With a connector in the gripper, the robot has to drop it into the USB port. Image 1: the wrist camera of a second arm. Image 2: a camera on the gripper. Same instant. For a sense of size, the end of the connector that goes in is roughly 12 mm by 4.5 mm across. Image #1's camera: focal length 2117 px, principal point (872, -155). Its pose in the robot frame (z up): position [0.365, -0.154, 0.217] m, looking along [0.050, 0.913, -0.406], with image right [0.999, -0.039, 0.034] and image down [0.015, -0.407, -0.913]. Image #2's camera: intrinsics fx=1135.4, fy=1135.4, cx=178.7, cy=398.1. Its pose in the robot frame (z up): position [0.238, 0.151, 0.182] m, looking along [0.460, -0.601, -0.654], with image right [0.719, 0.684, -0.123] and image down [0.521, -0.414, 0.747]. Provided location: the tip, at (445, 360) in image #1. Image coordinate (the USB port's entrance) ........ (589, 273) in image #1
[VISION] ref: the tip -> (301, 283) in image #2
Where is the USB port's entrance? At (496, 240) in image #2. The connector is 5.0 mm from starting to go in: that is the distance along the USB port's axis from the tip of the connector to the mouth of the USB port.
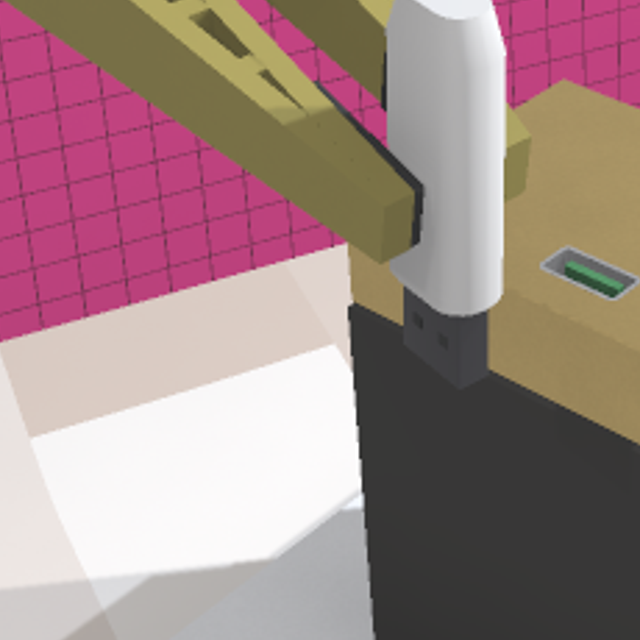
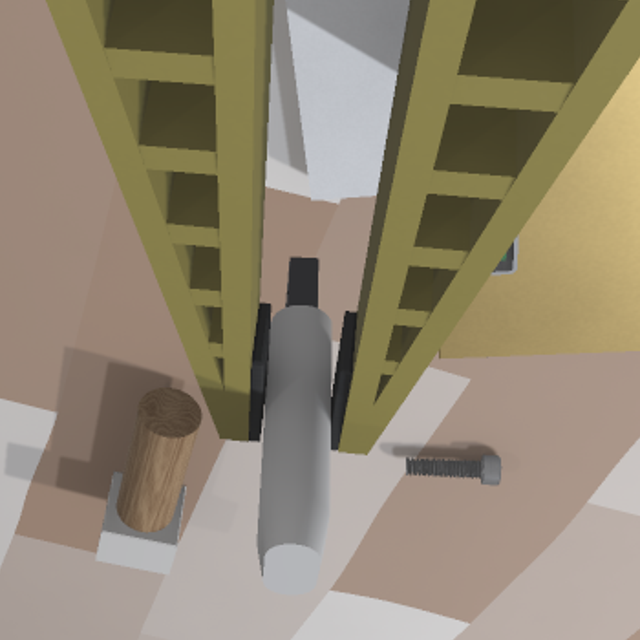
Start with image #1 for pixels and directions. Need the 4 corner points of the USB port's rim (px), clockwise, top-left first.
(542, 266), (567, 248), (638, 280), (613, 298)
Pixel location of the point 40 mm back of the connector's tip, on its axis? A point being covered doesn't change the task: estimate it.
(445, 85)
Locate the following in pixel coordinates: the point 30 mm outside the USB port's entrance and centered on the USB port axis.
(585, 83)
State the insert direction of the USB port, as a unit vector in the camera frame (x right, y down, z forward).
[-0.03, 0.91, 0.41]
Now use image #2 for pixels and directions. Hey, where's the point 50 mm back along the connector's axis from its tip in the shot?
(291, 556)
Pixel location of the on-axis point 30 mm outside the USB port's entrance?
(509, 384)
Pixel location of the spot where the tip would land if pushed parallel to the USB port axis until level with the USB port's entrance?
(303, 262)
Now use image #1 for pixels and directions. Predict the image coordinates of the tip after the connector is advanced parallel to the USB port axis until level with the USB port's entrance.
(447, 392)
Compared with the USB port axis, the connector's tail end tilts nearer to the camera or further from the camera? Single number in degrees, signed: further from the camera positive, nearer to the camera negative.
-1
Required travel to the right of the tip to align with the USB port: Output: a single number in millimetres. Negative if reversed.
+19.1
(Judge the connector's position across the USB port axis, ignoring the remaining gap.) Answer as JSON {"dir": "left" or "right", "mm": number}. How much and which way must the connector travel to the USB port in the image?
{"dir": "right", "mm": 19.1}
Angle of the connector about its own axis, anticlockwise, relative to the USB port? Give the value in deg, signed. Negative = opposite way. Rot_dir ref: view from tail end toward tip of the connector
-10
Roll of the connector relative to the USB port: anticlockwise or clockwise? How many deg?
Clockwise, 10°
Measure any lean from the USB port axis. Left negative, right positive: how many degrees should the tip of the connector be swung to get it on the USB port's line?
3°
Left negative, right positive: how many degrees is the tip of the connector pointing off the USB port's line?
-3°
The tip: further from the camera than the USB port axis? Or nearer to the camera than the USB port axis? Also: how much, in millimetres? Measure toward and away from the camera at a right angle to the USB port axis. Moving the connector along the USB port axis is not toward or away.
Nearer, 23.3 mm
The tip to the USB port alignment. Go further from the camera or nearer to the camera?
Further
